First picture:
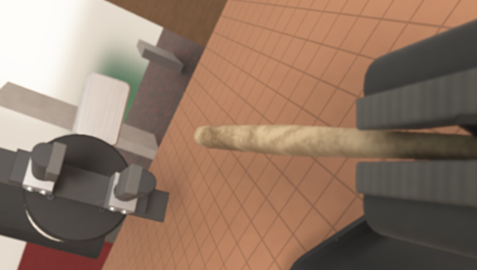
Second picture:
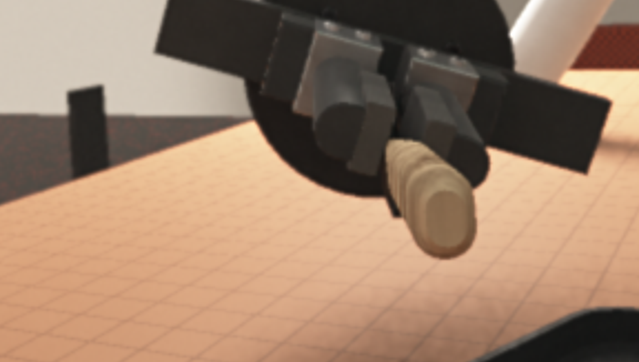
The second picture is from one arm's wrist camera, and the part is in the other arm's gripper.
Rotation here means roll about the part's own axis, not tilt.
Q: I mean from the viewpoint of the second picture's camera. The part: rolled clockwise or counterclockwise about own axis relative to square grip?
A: Counterclockwise
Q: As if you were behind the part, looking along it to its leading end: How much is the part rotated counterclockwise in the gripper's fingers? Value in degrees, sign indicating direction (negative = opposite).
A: -19
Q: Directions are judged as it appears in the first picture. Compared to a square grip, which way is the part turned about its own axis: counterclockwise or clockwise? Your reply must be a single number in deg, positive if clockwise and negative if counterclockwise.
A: +19
